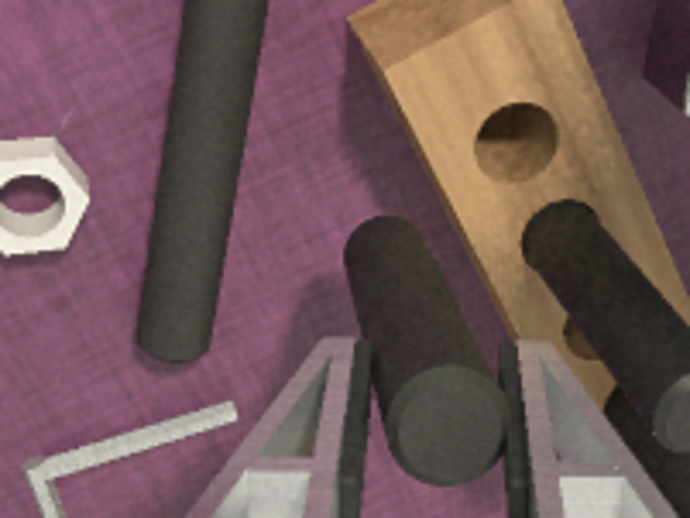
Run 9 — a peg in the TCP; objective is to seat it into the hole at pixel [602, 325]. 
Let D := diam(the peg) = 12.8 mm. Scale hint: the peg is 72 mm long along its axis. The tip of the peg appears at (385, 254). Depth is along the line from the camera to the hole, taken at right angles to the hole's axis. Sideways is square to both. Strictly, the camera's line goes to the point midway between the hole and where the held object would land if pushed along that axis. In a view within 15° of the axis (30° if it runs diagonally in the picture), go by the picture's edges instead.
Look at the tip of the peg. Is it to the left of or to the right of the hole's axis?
left
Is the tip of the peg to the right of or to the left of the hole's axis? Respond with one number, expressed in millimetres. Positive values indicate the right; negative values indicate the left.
-22.9
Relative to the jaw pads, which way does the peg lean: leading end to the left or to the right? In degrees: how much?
left, 7°
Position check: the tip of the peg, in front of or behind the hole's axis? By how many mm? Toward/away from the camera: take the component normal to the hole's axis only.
in front, 38.6 mm
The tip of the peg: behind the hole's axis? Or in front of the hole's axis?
in front
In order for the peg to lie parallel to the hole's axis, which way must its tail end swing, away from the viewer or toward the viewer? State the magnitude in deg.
away, 16°
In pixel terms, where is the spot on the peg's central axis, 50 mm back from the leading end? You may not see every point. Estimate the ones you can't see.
(424, 360)
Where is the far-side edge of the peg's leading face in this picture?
(403, 282)
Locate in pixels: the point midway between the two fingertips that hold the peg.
(435, 364)
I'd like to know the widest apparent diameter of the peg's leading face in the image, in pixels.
68 px
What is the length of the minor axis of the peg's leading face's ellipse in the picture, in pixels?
66 px
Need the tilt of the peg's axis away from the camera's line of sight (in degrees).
15°
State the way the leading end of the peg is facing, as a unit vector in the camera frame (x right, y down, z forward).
[-0.11, -0.16, 0.98]
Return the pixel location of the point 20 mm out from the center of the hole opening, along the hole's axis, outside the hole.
(651, 390)
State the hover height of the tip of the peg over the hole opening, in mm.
6.5 mm
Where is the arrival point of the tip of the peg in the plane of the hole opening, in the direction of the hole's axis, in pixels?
(375, 235)
